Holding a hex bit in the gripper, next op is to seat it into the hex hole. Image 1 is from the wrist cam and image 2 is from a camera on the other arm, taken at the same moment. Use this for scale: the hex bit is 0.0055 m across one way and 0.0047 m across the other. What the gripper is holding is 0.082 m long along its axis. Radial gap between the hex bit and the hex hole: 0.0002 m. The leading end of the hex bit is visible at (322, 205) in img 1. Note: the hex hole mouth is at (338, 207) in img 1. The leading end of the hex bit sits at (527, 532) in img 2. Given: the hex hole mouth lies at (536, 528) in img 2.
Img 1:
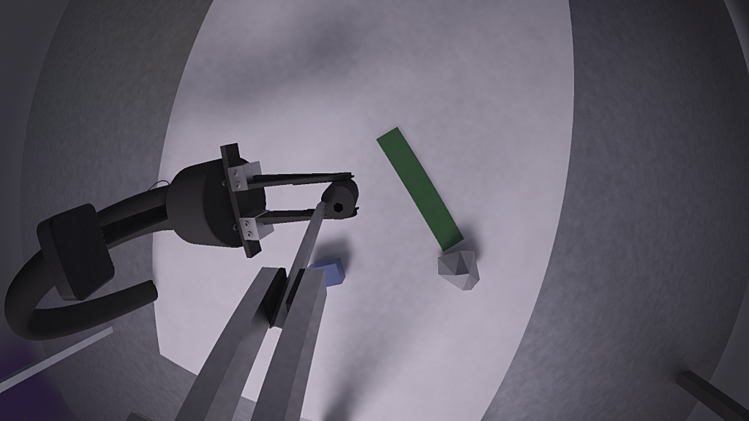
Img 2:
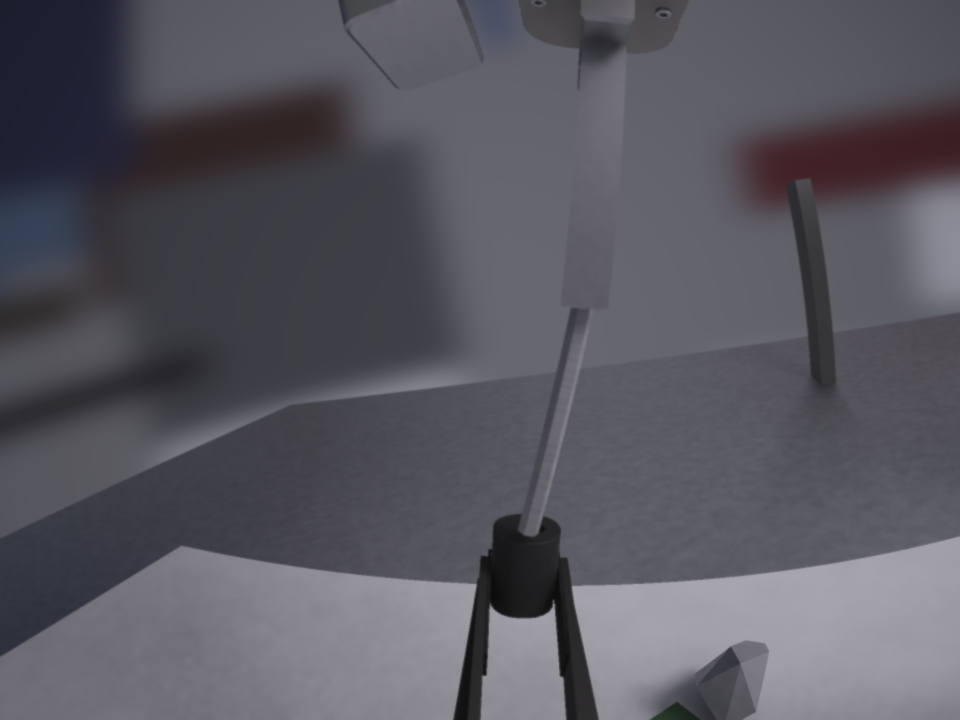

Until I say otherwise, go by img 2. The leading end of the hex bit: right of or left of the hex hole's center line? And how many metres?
0.0022 m left
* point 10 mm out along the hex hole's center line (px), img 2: (538, 495)
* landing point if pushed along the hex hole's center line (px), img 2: (527, 541)
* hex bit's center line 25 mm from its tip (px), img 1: (313, 229)
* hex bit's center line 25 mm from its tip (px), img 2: (550, 444)
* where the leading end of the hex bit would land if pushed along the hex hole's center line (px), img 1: (323, 204)
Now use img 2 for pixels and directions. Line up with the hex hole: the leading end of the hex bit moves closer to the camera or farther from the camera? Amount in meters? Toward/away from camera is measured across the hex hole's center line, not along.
0.0080 m farther
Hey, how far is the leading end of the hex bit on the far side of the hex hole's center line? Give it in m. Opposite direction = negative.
-0.0080
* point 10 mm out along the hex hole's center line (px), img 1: (335, 213)
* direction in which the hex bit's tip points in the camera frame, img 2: [-0.20, 0.97, 0.15]
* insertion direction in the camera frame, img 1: [0.02, -0.29, 0.96]
